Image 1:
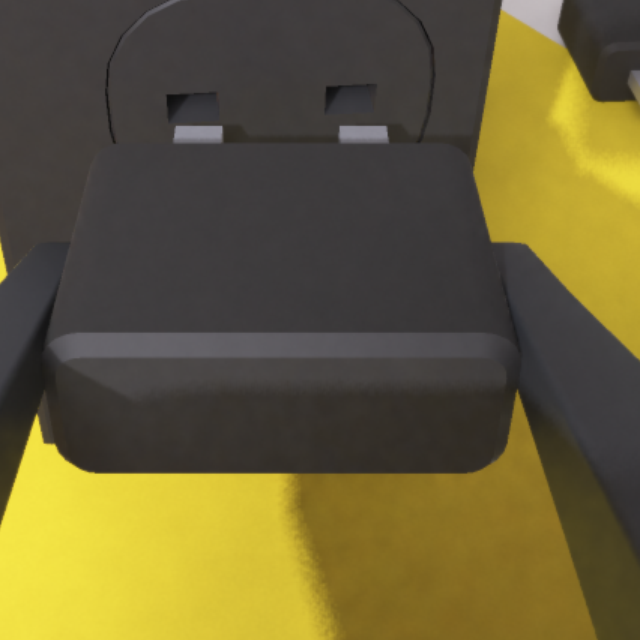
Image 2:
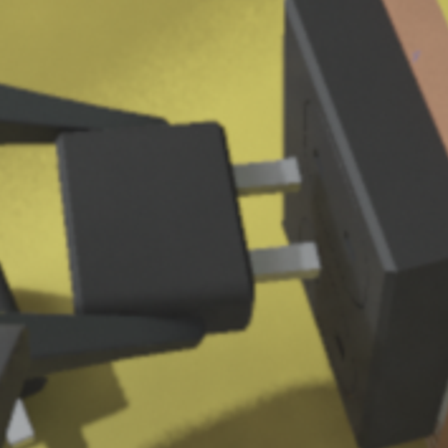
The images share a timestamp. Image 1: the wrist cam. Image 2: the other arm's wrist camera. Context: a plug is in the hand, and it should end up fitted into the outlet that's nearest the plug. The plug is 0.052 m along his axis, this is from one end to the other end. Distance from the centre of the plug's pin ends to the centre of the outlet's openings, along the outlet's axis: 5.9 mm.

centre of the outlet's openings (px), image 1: (272, 103)
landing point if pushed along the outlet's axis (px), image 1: (276, 110)
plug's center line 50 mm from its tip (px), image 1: (281, 399)
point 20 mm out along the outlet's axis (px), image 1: (289, 195)
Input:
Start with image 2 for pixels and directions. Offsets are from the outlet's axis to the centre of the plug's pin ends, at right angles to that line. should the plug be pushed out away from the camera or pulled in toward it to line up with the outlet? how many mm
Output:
pulled in toward the camera, 1 mm
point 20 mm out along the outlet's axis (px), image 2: (245, 227)
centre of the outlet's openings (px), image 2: (334, 204)
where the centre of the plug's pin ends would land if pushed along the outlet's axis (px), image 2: (334, 209)
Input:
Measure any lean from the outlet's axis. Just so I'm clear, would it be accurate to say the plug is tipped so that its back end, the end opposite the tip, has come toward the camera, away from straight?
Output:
Yes
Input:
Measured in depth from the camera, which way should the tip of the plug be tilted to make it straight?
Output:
Toward the camera
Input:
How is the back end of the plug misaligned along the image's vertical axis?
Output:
Tilted up
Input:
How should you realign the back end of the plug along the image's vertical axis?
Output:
Tilt it down
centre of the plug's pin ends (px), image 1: (281, 136)
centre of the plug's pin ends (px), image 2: (308, 216)
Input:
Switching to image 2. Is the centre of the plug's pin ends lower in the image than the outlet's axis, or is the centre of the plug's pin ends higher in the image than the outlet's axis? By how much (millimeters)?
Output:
lower, 1 mm
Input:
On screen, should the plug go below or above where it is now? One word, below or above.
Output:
above
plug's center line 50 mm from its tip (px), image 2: (77, 239)
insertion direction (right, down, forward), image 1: [-0.11, -0.66, 0.74]
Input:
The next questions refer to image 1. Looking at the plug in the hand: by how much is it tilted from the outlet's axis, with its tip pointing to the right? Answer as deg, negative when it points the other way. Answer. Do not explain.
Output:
+5
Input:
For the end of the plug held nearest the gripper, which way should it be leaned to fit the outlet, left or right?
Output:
right
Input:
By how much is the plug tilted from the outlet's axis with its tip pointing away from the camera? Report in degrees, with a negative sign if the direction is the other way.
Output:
+7
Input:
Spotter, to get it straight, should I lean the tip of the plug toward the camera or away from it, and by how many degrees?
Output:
Toward the camera, 7°
